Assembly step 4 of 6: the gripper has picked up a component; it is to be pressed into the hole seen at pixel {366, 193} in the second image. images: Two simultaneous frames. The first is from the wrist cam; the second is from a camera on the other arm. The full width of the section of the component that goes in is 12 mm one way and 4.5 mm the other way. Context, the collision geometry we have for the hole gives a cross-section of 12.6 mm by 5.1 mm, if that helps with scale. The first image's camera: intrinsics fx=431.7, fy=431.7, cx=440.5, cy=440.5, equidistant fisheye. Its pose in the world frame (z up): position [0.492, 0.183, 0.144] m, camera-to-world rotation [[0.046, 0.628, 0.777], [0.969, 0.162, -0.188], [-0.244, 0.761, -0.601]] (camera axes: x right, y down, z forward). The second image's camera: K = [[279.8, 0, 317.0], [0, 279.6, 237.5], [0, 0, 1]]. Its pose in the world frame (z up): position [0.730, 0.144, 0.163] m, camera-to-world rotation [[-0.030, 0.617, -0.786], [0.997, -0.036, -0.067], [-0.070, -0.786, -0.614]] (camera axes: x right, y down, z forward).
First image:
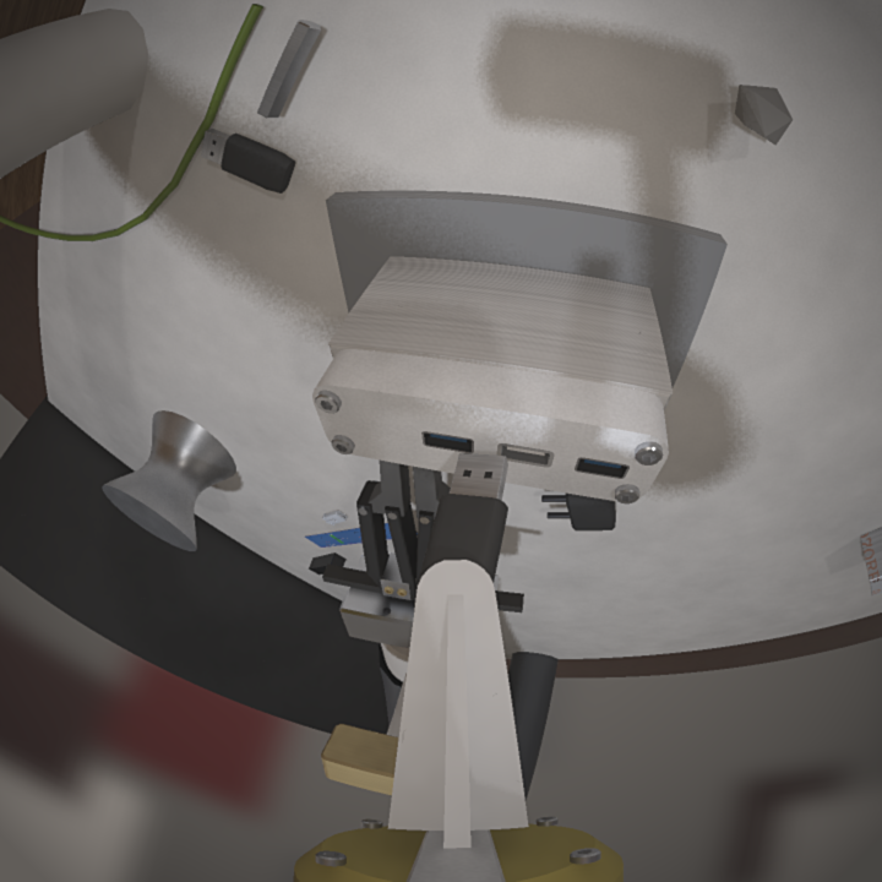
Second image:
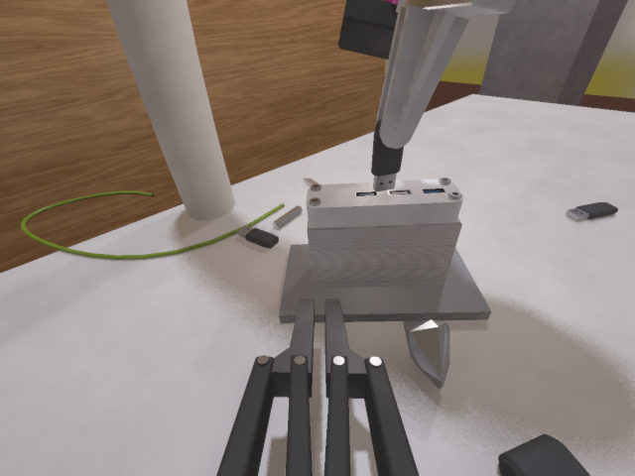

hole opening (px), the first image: [447, 442]
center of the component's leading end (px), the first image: [484, 458]
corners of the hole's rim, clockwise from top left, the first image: [423, 432], [471, 440], [471, 452], [425, 444]
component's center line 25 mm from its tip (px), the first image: [462, 553]
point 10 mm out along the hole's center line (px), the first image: [438, 473]
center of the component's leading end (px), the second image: [383, 188]
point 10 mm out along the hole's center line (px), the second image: [367, 179]
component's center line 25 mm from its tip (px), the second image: [387, 150]
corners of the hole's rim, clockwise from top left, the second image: [355, 192], [376, 191], [377, 195], [356, 196]
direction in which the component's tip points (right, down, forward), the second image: [0.07, 0.69, 0.72]
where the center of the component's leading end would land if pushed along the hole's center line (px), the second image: [383, 193]
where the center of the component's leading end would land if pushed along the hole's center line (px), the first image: [486, 448]
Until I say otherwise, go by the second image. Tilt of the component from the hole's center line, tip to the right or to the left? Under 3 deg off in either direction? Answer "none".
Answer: none
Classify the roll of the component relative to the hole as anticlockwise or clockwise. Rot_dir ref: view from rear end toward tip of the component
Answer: anticlockwise
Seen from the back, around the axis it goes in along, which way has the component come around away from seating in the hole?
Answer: Counterclockwise
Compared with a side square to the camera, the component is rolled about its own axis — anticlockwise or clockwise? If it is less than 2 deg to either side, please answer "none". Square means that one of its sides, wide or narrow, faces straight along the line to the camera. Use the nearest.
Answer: anticlockwise
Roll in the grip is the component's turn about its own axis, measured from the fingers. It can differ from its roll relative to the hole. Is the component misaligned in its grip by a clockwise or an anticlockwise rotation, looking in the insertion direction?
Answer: Anticlockwise
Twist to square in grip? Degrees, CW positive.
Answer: +12.2°
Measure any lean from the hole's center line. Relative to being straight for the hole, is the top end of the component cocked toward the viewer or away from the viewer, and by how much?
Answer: Toward the viewer, 7.9°
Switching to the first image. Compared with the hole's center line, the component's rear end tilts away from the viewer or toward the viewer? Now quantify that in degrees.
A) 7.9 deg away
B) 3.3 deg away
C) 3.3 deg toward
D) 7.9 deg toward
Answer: A
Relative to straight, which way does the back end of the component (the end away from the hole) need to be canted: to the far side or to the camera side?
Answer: Camera side
